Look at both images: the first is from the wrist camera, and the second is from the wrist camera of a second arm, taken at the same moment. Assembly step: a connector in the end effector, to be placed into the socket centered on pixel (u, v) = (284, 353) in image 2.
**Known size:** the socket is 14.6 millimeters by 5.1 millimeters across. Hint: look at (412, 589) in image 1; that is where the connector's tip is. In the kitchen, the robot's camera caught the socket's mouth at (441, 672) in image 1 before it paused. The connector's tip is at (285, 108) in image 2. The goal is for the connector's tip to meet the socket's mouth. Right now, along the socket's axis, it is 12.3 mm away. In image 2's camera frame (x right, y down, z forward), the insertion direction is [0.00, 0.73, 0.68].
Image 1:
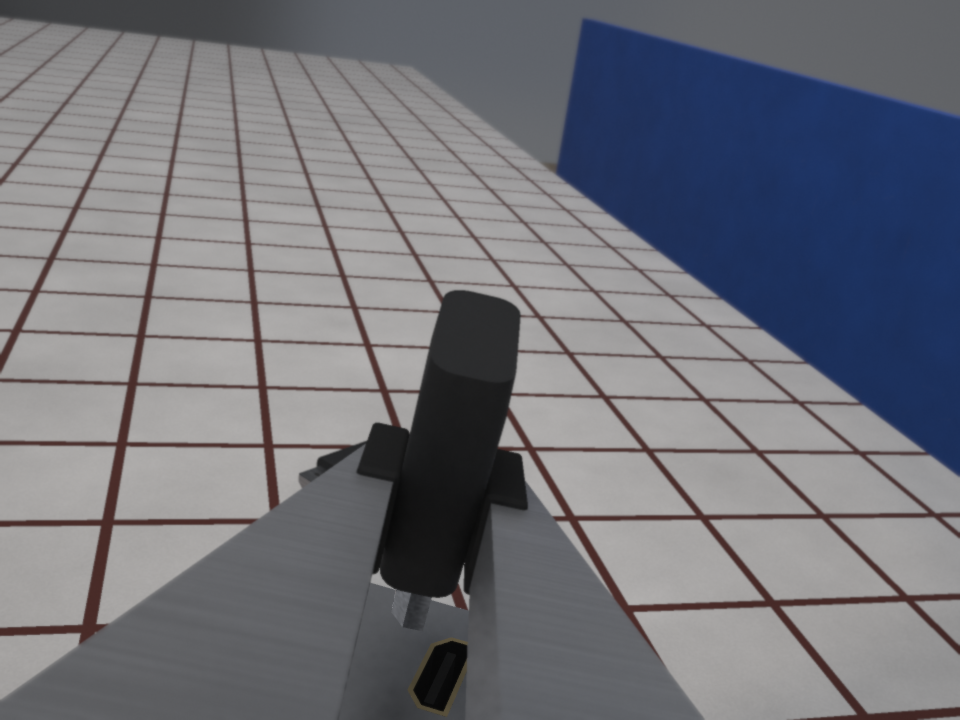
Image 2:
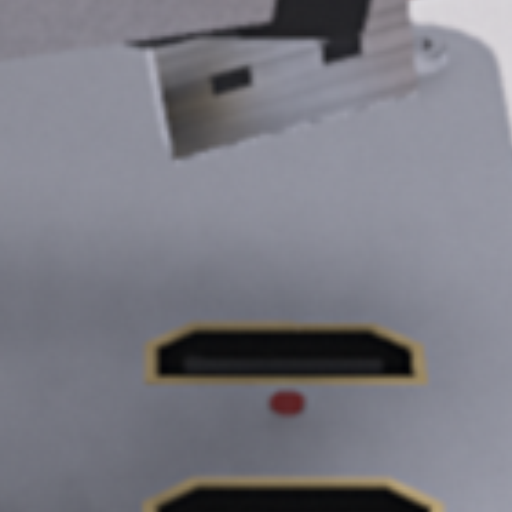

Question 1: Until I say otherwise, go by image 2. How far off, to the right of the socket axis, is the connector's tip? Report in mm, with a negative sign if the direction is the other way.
-0.5
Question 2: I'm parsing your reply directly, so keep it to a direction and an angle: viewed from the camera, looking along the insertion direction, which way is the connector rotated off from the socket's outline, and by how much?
counterclockwise 12.7°
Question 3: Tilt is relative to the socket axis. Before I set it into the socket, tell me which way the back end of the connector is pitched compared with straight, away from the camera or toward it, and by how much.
Toward the camera by 7.7°
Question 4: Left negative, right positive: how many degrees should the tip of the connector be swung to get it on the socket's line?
-9.1°
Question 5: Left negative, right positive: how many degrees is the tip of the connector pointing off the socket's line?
9.1°
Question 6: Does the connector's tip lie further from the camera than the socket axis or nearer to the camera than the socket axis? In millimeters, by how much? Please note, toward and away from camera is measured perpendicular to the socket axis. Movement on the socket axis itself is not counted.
5.7 mm further
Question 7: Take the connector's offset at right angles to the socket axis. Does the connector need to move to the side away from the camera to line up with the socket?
No
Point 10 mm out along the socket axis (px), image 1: (450, 614)
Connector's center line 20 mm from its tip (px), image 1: (440, 479)
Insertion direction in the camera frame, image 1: [-0.14, 0.92, 0.37]
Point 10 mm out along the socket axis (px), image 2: (291, 197)
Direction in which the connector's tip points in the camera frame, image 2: [0.17, 0.63, 0.76]
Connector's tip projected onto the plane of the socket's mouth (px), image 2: (277, 300)
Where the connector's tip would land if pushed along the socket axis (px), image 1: (402, 662)
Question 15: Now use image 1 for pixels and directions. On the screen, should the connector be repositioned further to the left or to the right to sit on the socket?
It should be repositioned further to the right.
